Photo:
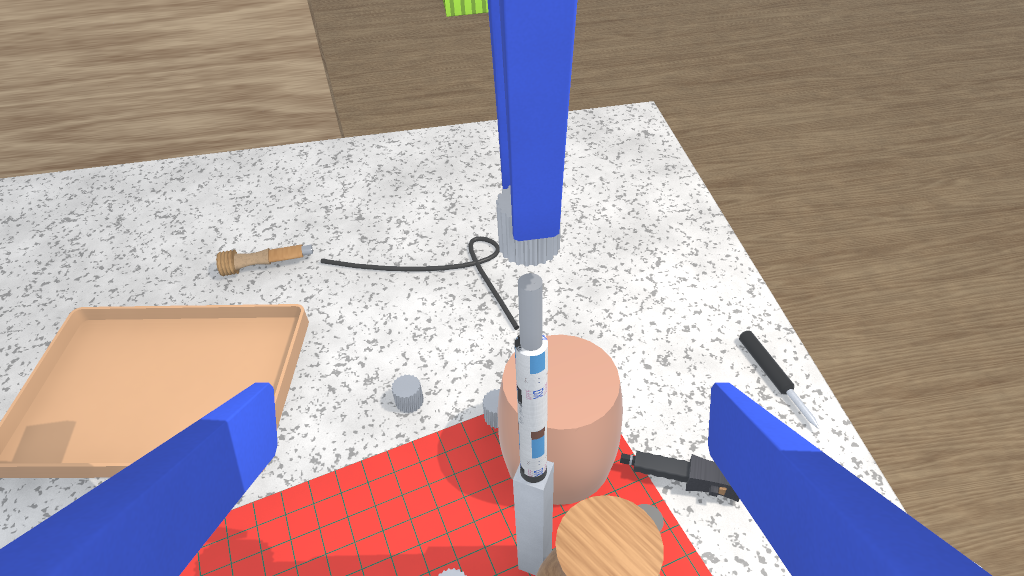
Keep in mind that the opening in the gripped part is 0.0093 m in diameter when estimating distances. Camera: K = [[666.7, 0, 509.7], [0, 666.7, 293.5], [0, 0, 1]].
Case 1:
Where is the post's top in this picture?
[530, 281]
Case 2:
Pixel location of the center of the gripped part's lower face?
[529, 245]
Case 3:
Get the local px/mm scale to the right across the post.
2.8
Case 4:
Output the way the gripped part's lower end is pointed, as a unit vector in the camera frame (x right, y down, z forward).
[0.04, 0.70, 0.71]
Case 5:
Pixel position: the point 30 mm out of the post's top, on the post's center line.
[529, 216]
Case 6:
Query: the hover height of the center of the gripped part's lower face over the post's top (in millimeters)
13
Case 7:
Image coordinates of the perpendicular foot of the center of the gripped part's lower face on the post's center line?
[529, 254]
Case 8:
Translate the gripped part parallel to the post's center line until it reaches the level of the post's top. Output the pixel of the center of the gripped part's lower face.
[529, 273]
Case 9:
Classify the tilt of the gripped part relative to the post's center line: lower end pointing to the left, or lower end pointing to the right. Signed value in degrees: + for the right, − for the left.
0.1
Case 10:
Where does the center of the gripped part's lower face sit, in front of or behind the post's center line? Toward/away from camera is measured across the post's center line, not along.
Behind
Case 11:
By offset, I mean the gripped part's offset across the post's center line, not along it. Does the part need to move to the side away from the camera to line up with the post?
No
